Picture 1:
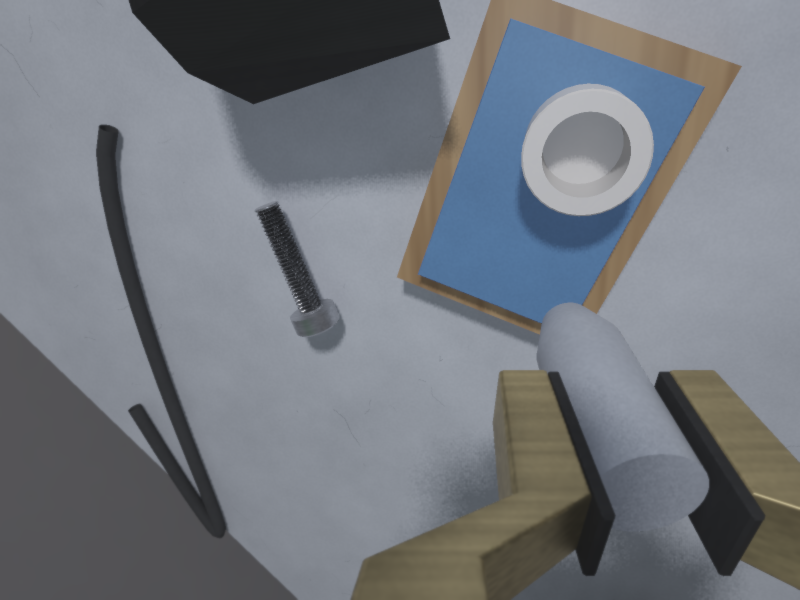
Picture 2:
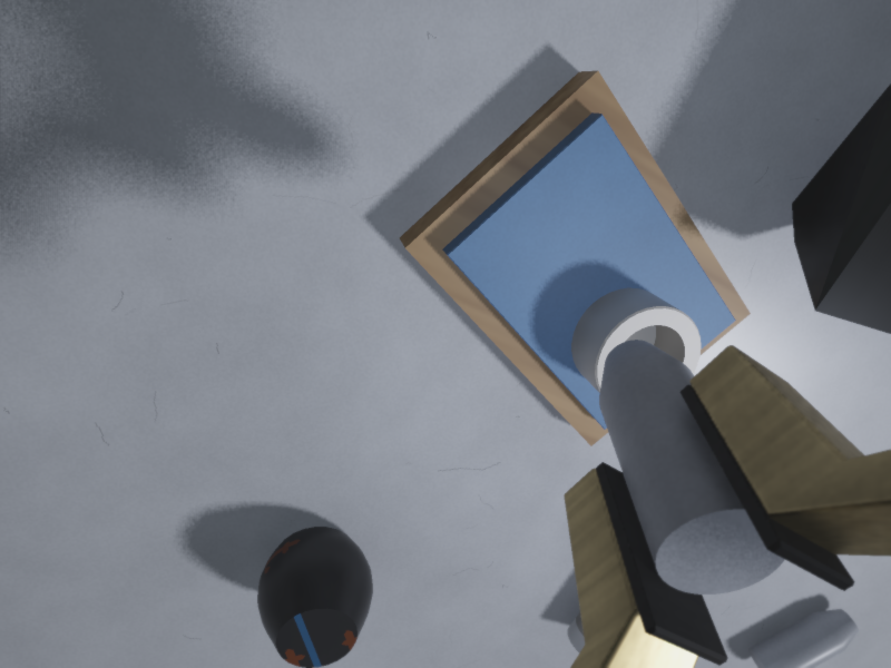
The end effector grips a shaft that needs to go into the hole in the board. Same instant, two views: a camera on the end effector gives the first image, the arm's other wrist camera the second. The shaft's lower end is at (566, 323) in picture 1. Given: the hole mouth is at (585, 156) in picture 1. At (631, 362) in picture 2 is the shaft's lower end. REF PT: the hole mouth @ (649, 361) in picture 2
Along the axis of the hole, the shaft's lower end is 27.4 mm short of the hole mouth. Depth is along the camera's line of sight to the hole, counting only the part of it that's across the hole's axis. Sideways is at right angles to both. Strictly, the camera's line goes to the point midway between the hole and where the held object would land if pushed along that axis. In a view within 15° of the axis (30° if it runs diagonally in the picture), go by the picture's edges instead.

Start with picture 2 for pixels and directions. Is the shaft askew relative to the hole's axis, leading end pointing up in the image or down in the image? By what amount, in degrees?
up, 15 degrees
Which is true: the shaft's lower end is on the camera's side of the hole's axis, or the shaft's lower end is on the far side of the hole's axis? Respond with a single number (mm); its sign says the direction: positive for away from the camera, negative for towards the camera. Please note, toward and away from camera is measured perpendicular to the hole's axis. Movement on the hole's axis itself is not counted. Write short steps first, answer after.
Leading end at (631, 362), hole at (649, 361)
Gap along the axis ≈ 27.4 mm
Pushed straight in, it lands at (567, 307)
Its miss has a component of 96.5 px towards the camera
Scale that way ≈ 3.73 px/mm
Offset = 96.5 / 3.73 = 25.9 mm
Answer: -25.9
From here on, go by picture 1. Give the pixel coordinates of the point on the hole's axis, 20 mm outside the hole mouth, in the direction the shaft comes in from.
(591, 178)
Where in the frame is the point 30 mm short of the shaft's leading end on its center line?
(622, 442)
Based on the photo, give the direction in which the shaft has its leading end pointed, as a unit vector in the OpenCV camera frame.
[0.00, -0.53, 0.85]
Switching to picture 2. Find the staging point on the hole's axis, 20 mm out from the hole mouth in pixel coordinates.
(702, 403)
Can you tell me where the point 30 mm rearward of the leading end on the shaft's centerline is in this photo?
(694, 496)
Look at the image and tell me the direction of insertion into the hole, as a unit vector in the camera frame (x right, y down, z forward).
[-0.21, -0.38, 0.90]
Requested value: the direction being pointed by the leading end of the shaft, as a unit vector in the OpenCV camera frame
[0.00, -0.53, 0.85]
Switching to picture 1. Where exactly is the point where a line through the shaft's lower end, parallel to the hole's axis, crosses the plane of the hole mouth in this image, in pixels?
(562, 268)
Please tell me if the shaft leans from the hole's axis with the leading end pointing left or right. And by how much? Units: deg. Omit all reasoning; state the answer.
left, 12 degrees
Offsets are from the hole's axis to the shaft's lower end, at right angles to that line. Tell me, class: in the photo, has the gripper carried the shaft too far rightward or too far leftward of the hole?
It has carried it too far leftward.
